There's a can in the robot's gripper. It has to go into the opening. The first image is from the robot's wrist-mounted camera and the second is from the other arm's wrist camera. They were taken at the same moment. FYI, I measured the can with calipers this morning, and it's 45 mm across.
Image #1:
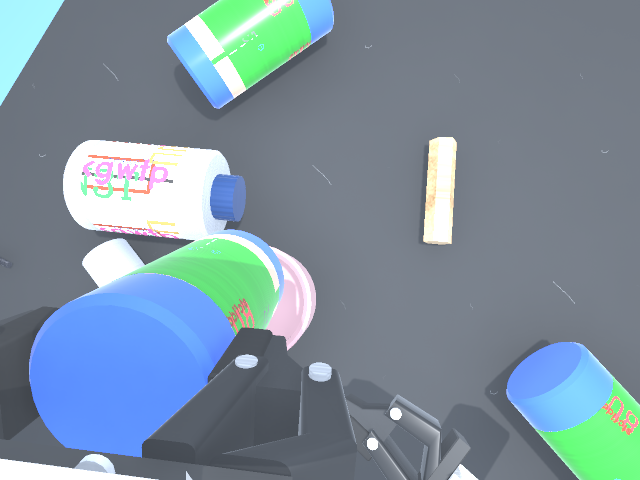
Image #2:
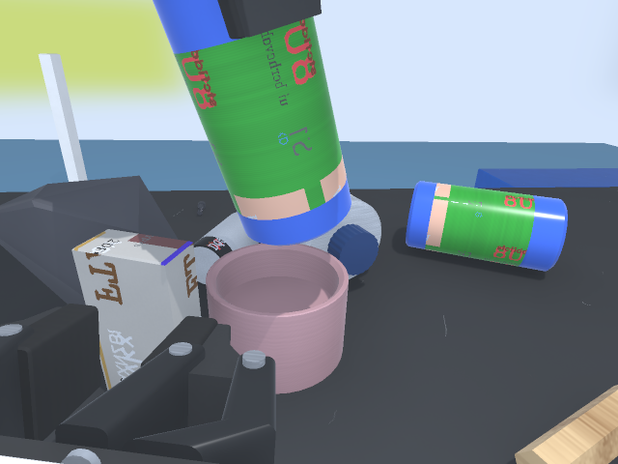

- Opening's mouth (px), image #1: [252, 302]
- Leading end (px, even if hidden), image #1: [234, 278]
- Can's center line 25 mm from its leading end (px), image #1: [215, 298]
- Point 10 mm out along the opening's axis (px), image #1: [248, 303]
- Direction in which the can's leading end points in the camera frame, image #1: [0.08, -0.19, 0.98]
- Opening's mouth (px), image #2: [278, 272]
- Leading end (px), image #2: [298, 215]
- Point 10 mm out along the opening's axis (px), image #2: [278, 251]
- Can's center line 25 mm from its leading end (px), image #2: [281, 159]
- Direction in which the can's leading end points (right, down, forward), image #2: [0.24, 0.81, 0.53]
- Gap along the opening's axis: 0.0223 m
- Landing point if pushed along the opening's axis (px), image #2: [297, 262]
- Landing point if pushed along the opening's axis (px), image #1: [247, 279]
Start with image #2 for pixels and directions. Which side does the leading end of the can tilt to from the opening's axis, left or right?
Right
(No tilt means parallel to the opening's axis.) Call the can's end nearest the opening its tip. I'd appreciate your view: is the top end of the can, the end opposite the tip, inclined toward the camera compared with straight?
Yes
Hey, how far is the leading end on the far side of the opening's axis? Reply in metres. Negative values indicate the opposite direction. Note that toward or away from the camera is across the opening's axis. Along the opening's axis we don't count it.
+0.0086
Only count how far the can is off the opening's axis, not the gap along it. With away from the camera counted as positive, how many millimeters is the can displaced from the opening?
8.6 mm
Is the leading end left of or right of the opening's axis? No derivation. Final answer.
Right
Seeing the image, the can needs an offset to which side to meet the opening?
The left
